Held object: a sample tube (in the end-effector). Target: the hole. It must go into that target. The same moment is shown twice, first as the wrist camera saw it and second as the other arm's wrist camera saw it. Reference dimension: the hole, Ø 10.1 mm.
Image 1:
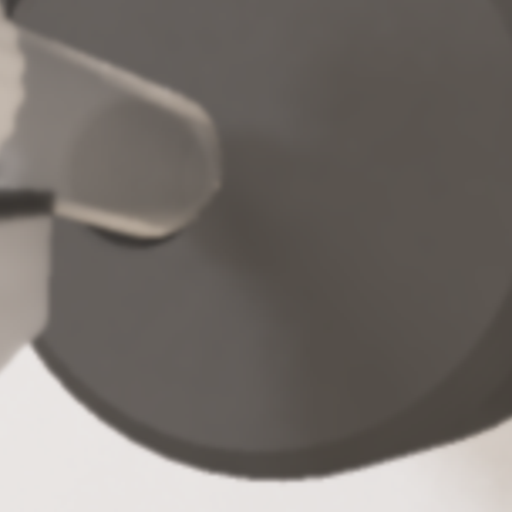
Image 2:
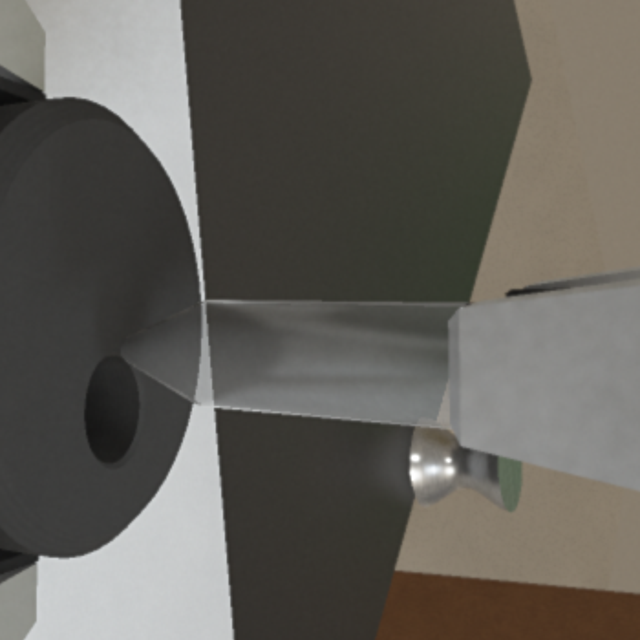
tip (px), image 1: [203, 180]
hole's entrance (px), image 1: [133, 174]
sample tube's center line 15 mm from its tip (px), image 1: [105, 147]
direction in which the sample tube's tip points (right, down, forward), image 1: [0.55, 0.16, 0.82]
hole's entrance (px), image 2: [116, 409]
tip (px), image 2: [128, 349]
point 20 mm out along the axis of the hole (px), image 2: [332, 424]
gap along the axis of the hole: 1.5 mm
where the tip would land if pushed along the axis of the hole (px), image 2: [114, 348]
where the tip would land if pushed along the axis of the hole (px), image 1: [211, 181]

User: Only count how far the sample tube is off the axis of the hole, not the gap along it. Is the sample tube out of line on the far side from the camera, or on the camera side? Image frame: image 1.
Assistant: On the camera side, 5.7 mm.

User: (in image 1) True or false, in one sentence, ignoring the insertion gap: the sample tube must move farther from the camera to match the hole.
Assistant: True, it must move farther from the camera.

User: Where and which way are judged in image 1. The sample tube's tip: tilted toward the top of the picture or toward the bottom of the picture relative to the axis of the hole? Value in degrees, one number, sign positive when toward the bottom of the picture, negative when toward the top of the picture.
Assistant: 7

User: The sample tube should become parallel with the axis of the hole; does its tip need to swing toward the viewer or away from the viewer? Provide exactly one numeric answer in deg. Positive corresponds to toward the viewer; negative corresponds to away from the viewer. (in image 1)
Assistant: 0

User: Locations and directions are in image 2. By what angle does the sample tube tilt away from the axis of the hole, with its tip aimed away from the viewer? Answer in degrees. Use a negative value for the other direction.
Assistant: 6

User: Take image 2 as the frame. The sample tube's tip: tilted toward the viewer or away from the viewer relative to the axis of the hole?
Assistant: away
